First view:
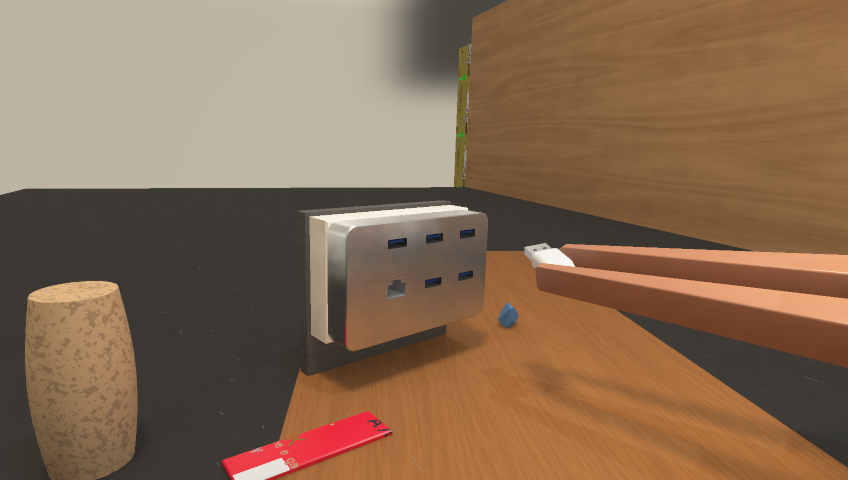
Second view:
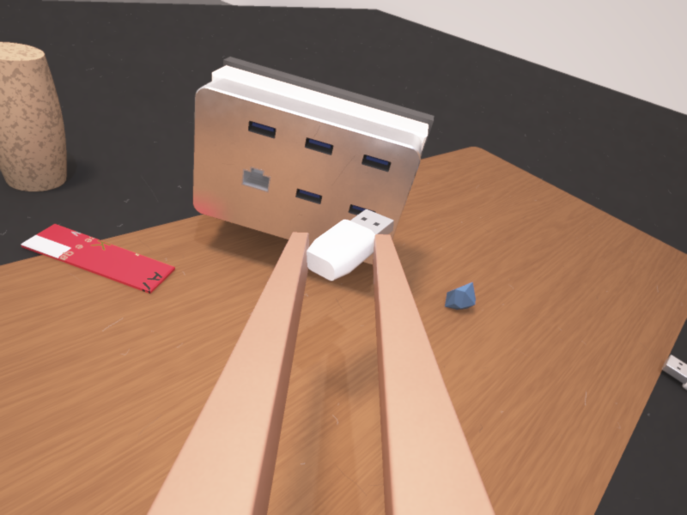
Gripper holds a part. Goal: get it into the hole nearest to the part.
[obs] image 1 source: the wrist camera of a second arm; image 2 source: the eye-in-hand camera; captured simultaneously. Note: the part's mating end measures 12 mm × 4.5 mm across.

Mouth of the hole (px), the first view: (467, 233)
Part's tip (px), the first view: (535, 248)
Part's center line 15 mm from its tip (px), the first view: (547, 260)
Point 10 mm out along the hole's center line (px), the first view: (480, 236)
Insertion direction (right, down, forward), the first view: [-0.66, -0.16, 0.74]
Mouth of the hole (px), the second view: (376, 163)
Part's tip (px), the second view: (379, 219)
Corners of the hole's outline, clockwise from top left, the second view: (363, 154), (391, 162), (388, 172), (361, 164)
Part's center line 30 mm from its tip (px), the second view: (324, 262)
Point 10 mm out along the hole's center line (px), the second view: (373, 172)
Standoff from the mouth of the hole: 42.3 mm
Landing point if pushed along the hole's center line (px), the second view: (391, 172)
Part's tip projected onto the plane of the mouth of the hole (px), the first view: (476, 236)
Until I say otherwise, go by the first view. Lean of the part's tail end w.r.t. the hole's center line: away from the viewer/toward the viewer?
Toward
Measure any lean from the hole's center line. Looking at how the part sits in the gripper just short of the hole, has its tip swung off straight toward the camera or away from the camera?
Its tip has swung 24° away from the camera.
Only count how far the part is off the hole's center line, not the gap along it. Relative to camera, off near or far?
Far
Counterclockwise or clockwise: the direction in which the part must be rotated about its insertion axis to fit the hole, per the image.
clockwise
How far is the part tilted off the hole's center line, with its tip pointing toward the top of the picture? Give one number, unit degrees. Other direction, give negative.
+17
